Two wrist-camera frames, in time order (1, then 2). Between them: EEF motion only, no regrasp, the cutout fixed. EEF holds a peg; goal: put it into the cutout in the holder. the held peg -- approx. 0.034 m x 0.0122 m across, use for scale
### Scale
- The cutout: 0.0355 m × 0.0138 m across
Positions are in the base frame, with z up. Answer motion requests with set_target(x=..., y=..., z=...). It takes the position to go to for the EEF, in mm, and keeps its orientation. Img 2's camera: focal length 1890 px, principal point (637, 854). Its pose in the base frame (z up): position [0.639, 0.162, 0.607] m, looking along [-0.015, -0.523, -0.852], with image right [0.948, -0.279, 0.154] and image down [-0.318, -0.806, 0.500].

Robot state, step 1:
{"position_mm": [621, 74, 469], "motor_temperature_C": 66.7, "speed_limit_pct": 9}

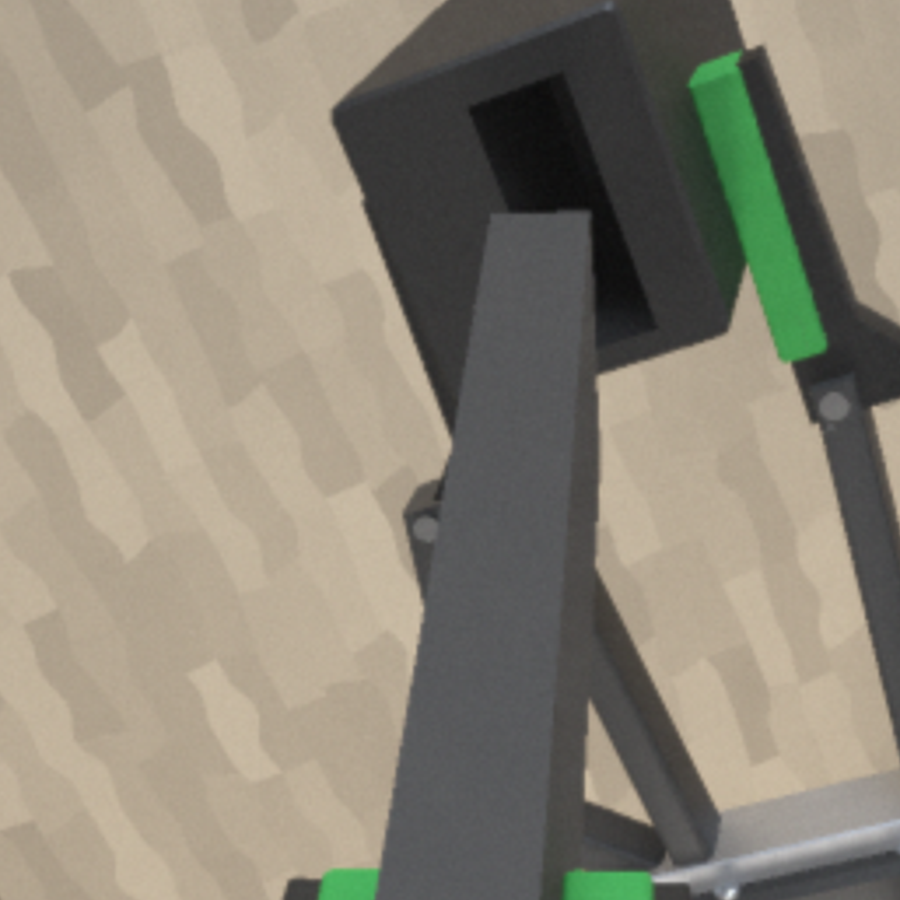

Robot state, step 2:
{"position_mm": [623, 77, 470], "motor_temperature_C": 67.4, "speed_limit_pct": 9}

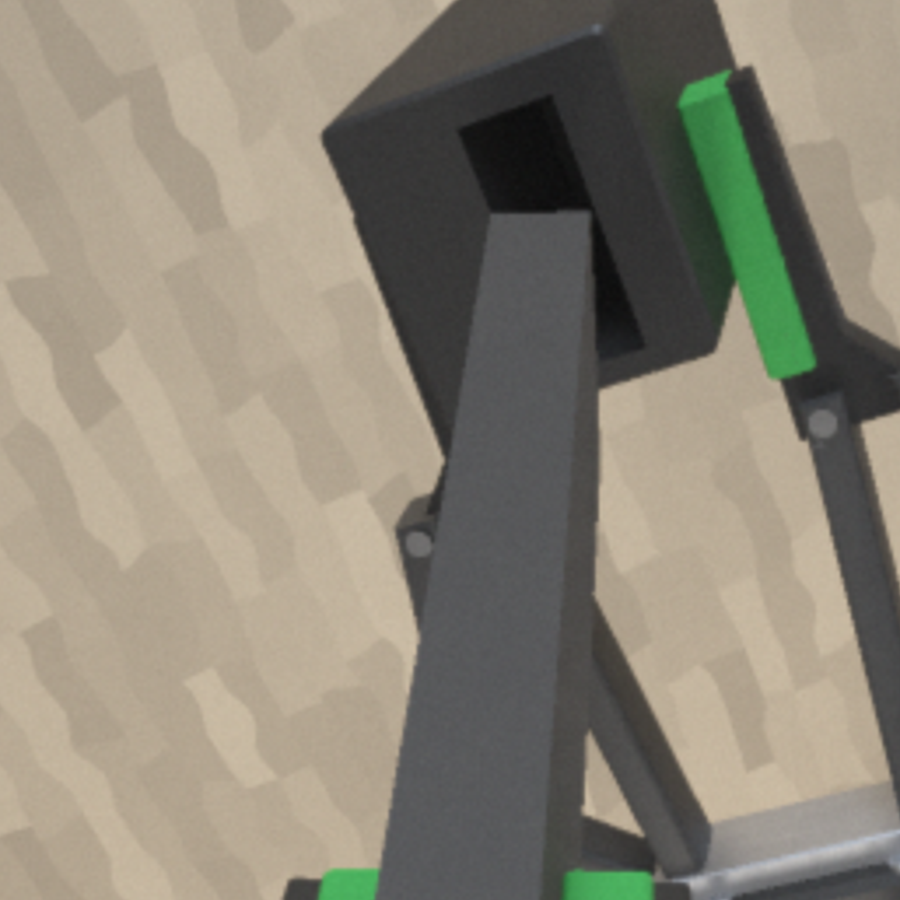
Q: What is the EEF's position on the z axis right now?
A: 470
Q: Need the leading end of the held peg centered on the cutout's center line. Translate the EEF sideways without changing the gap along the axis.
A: set_target(x=623, y=84, z=470)
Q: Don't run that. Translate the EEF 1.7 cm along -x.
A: set_target(x=606, y=77, z=470)
